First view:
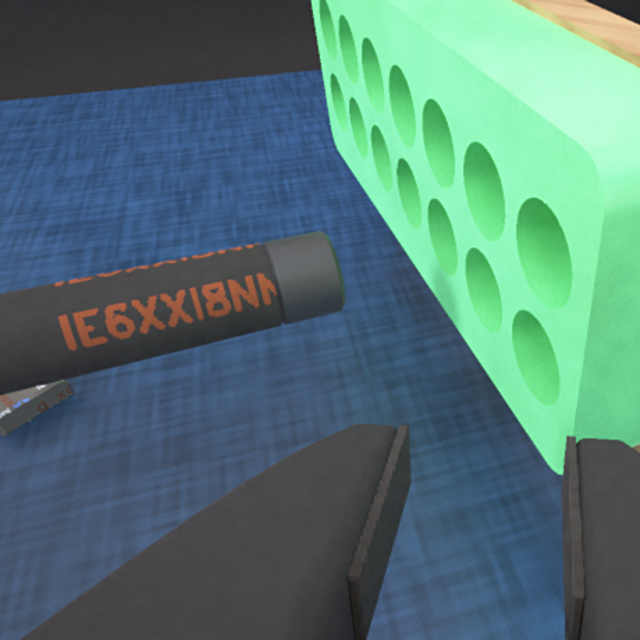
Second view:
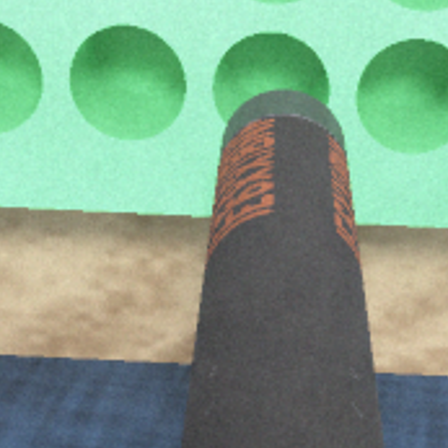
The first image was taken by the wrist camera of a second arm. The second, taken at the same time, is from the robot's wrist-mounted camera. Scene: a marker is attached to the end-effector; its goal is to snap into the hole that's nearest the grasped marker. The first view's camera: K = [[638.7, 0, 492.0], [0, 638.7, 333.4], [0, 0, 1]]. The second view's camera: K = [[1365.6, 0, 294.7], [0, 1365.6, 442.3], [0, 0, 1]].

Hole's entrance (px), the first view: (442, 237)
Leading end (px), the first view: (333, 270)
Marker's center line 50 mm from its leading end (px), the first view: (88, 325)
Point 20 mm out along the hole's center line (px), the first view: (363, 256)
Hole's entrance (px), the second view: (271, 90)
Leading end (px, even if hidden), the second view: (283, 149)
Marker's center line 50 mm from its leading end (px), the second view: (283, 278)
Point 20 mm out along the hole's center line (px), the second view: (265, 130)
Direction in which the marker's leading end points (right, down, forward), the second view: [-0.01, -0.49, 0.87]
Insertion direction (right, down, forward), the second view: [0.03, -0.53, 0.85]
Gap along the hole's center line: 28.0 mm
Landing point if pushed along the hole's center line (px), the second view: (289, 91)
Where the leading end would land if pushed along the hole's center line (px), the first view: (446, 243)
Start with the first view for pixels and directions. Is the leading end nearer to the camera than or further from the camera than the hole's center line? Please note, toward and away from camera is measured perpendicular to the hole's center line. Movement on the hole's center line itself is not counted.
Nearer
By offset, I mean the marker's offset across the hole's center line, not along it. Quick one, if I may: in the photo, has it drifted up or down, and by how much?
Down, 1.6 mm
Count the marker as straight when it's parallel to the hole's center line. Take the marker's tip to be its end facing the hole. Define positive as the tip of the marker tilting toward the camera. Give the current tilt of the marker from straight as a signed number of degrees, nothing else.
-3
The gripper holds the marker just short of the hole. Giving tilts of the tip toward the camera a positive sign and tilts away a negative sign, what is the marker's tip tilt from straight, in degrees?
-3°
